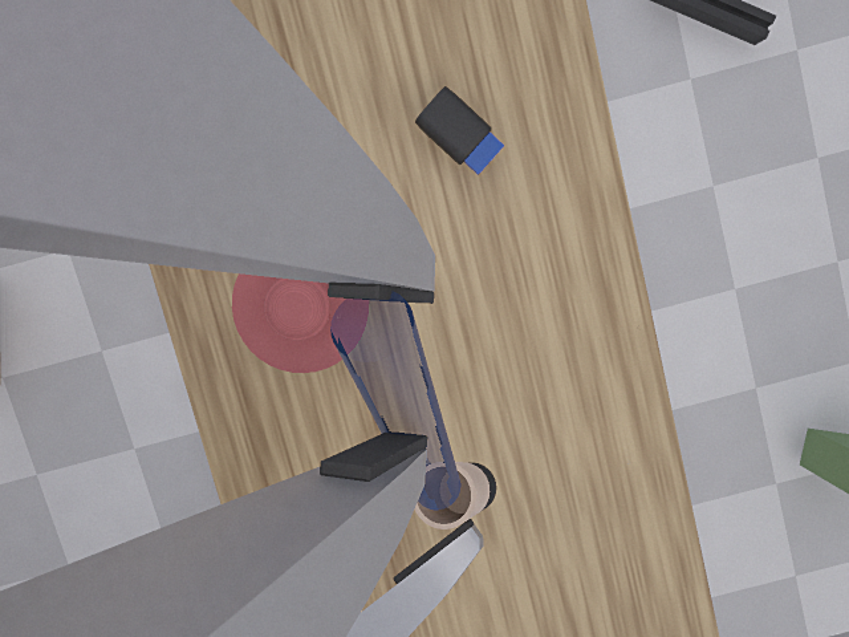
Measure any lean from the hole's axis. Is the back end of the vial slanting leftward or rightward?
It slants rightward.
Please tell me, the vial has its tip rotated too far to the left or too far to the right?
Too far to the left.
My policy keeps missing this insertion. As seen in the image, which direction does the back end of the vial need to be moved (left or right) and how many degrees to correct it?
Left, 3 degrees
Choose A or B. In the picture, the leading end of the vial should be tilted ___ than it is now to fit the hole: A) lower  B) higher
B
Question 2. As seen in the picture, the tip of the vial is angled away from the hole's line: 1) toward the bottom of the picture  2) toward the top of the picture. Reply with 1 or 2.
1
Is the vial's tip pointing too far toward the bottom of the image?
Yes
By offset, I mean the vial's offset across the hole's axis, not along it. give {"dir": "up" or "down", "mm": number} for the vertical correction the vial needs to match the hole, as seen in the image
{"dir": "down", "mm": 2.5}
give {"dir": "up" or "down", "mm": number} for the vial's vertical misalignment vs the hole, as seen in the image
{"dir": "up", "mm": 2.5}
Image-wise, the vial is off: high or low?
High
